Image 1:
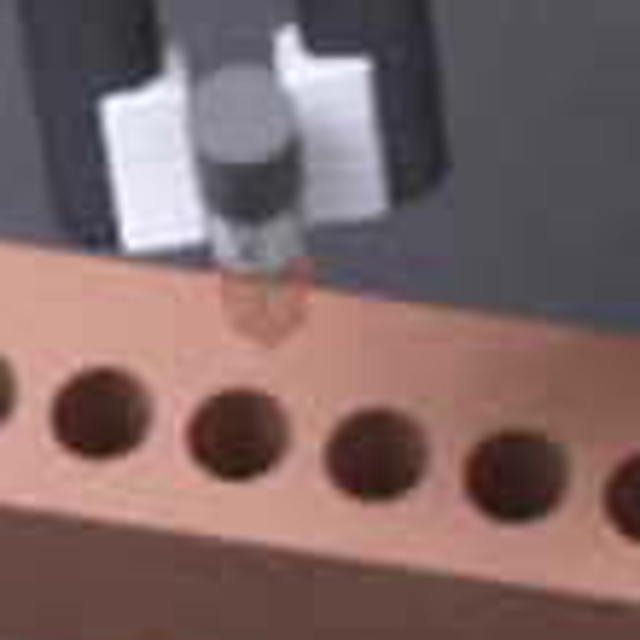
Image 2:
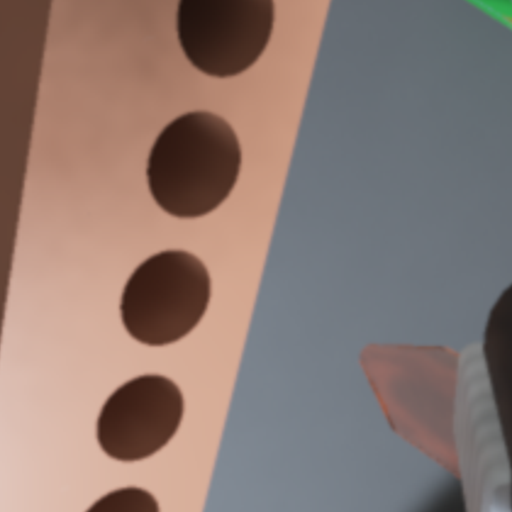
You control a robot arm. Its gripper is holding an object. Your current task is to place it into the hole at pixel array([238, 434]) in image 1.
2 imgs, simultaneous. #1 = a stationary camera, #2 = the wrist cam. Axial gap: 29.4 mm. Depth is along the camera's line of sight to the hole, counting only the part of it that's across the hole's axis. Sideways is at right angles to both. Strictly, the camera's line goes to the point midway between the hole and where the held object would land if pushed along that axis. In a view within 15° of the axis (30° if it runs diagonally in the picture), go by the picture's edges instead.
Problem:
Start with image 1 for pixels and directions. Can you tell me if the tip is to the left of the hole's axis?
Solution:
no

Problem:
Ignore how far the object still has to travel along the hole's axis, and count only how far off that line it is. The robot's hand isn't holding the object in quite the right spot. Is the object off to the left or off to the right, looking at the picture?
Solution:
It's off to the right.

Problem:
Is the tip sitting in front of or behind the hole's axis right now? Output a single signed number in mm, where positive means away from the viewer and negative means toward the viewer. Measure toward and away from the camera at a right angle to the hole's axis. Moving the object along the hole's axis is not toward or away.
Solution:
-5.4
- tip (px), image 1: [271, 337]
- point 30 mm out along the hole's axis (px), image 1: [218, 297]
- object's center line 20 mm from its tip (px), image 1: [258, 239]
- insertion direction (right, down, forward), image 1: [0.08, 0.35, 0.93]
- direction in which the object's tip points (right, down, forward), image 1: [0.08, 0.35, 0.93]
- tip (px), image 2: [368, 354]
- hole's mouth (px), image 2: [166, 298]
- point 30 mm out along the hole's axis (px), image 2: [326, 419]
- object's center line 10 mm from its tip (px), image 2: [440, 402]
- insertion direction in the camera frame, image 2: [-0.61, -0.46, 0.65]
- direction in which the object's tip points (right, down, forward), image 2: [-0.61, -0.46, 0.65]
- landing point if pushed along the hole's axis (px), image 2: [204, 247]
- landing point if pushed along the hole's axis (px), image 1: [289, 471]
